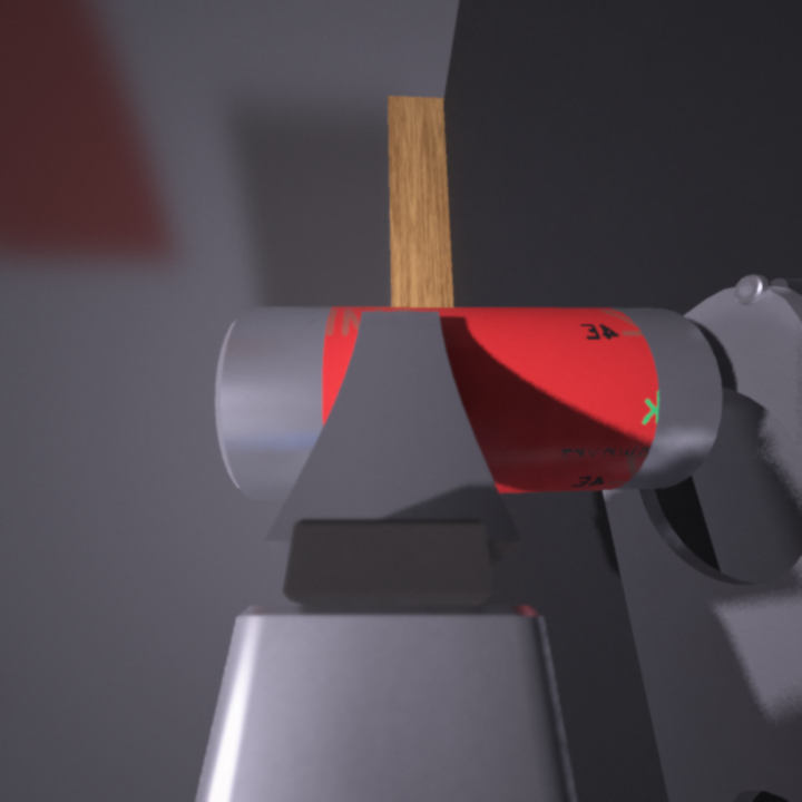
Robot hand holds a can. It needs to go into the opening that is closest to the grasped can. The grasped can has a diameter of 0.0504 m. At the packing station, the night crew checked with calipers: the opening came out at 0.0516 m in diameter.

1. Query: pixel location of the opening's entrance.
(701, 479)

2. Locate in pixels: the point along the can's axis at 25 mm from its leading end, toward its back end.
(562, 399)

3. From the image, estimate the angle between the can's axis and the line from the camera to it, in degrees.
53

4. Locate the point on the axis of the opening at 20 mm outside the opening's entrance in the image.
(631, 481)

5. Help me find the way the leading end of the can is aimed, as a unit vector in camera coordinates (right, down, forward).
[1.00, -0.01, 0.06]

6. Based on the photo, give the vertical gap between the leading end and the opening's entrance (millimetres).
11.1

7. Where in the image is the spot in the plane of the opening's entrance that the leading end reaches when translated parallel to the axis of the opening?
(683, 398)

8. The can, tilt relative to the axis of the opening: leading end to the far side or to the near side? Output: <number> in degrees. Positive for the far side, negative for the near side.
0

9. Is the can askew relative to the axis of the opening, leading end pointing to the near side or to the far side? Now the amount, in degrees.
0°

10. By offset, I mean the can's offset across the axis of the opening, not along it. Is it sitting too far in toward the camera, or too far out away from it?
Too far out away from it

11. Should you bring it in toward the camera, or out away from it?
In toward the camera

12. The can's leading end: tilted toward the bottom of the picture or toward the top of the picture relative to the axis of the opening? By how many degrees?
0°
